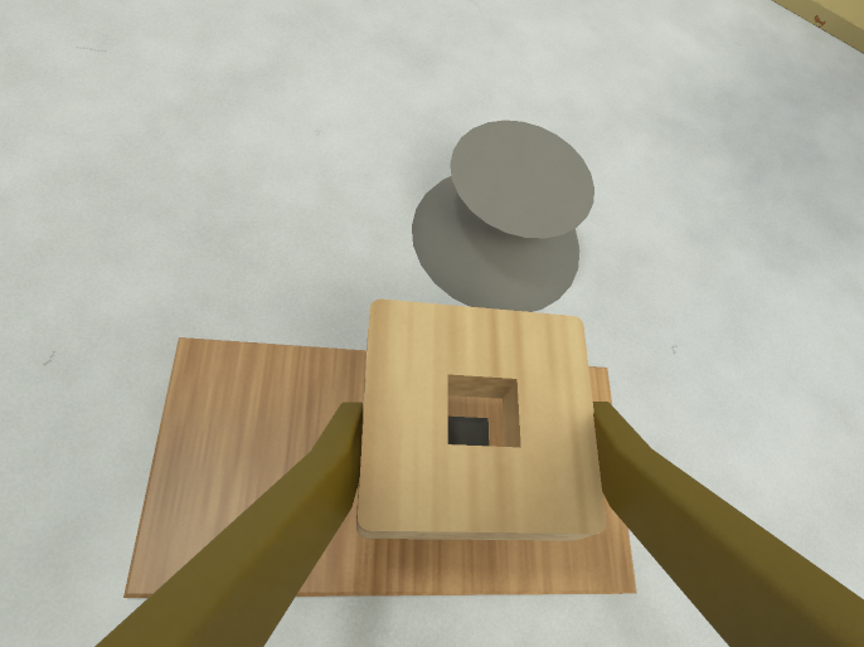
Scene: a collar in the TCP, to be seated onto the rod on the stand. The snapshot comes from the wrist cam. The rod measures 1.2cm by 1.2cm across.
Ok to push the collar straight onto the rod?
Yes. It's lined up and straight, so push it straight on.
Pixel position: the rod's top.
[466, 438]
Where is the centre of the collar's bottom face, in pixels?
[471, 428]
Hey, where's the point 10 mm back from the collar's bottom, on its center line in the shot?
[481, 414]
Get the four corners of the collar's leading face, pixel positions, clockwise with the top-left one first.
[368, 324], [563, 340], [583, 540], [355, 538]
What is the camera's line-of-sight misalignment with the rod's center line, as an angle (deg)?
20°
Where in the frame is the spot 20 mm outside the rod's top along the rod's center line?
[486, 410]
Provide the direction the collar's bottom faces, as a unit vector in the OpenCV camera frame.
[-0.19, 0.39, 0.90]
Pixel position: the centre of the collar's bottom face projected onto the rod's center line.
[471, 431]
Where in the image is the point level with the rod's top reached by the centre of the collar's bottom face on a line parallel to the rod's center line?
[466, 434]
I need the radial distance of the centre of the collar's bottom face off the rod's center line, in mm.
0.8 mm
